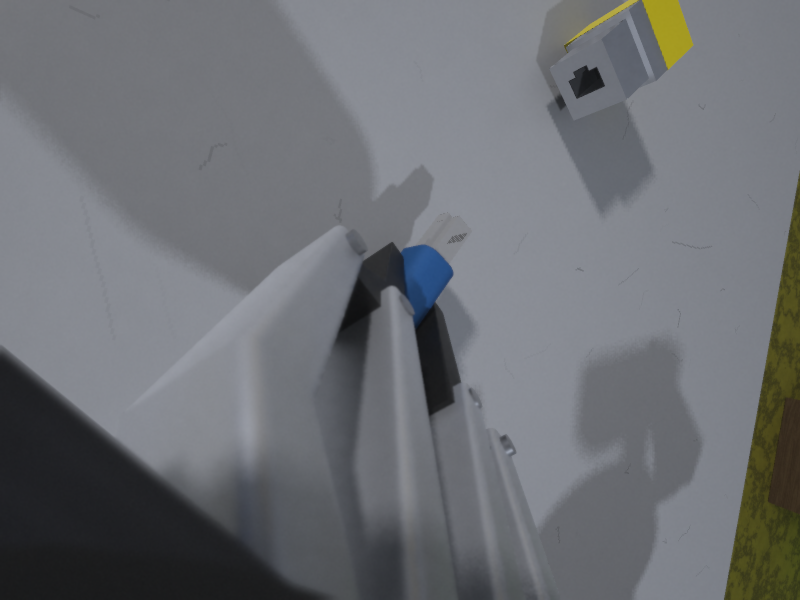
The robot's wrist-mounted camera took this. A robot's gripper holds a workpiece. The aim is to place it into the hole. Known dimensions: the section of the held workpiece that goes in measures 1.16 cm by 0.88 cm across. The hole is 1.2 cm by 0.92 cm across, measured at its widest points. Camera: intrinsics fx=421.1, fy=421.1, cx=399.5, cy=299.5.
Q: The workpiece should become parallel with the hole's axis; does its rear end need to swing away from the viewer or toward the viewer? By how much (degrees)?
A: 1.4 degrees away
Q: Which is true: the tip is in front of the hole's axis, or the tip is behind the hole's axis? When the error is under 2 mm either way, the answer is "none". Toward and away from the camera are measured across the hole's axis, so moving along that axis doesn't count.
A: none
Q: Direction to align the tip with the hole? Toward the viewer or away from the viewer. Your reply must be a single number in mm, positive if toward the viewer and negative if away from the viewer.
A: -0.7
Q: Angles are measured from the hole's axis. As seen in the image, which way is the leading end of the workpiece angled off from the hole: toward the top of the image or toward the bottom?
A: top
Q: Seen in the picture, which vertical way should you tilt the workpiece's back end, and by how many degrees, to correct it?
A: Up, 9.7°
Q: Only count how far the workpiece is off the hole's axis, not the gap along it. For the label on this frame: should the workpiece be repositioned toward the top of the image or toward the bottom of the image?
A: Top
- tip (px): (454, 225)
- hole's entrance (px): (586, 83)
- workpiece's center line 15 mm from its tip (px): (428, 261)
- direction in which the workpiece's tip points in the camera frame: [0.56, -0.76, 0.32]
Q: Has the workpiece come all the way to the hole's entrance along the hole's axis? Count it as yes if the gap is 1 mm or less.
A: no
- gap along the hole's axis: 83.1 mm
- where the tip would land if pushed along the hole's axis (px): (597, 93)
